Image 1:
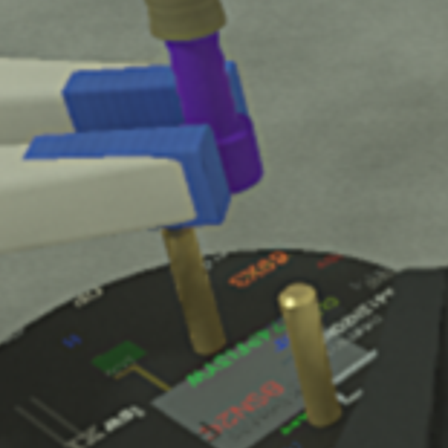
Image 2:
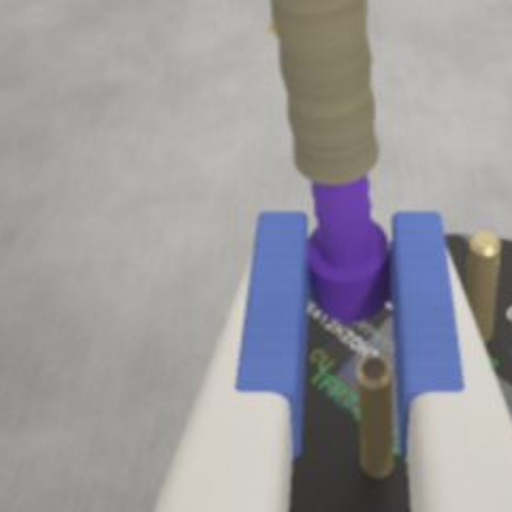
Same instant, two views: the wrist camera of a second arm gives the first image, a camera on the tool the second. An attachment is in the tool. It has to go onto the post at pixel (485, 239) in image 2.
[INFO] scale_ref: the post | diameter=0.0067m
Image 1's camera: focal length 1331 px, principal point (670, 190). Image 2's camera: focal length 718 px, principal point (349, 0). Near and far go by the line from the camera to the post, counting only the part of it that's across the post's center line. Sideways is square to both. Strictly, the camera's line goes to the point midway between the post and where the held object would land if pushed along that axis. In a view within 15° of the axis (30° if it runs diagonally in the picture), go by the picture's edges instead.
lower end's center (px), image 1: (226, 179)
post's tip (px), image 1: (296, 291)
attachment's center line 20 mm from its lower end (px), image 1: (205, 94)
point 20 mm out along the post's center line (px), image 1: (276, 206)
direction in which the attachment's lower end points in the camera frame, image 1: [0.03, 0.85, 0.52]
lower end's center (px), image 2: (352, 287)
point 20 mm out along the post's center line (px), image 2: (490, 173)
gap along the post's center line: 8.4 mm
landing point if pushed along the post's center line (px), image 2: (353, 315)
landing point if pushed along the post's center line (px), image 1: (234, 212)
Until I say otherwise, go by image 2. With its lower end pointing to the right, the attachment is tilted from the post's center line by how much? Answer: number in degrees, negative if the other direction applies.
2
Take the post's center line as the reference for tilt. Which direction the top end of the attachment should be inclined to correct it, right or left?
It should be inclined to the right.
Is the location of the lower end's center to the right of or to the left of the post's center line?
left
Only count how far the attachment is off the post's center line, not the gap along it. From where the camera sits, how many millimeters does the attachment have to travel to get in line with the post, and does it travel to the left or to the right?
27.4 mm, to the right
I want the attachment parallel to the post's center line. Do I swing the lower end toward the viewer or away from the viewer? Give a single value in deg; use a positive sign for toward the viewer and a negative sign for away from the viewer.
0
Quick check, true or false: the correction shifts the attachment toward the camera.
False
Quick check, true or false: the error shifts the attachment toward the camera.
True
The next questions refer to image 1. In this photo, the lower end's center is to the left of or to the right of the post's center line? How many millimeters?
8.1 mm left
